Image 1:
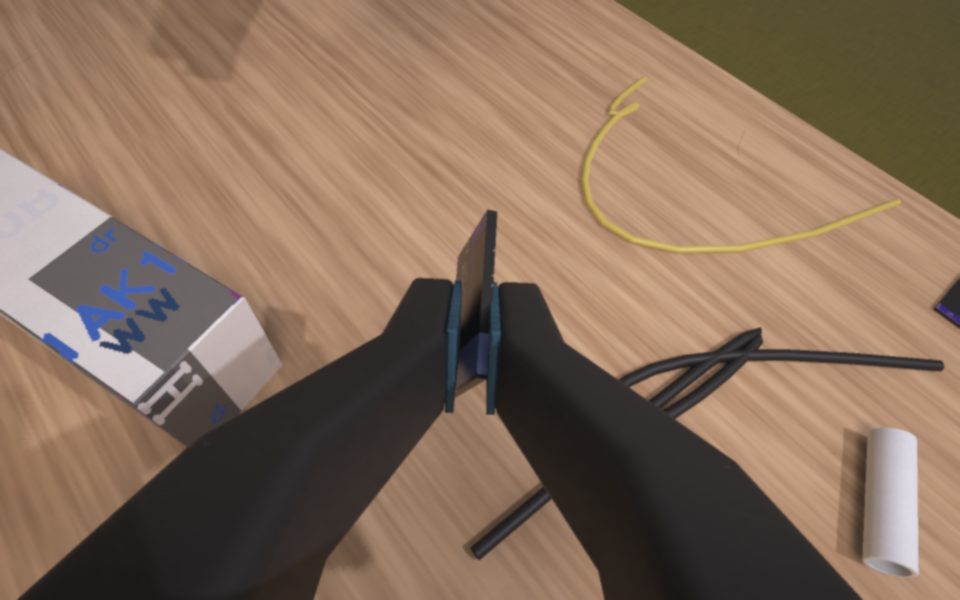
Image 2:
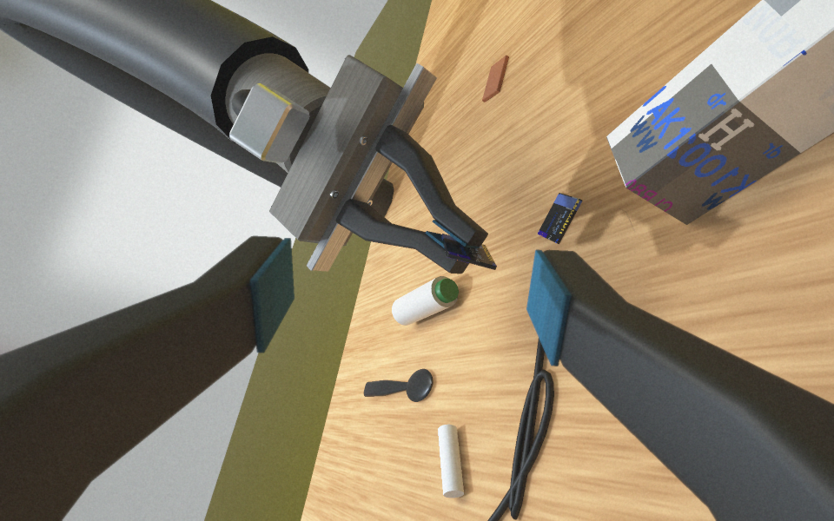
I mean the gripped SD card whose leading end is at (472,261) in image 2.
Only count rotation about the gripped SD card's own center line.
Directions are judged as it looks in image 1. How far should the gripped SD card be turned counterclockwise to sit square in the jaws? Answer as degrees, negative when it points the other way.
14.1
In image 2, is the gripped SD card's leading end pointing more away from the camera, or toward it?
toward
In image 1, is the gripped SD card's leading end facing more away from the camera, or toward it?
away
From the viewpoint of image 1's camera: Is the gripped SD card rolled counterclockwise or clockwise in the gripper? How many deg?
14.1° clockwise
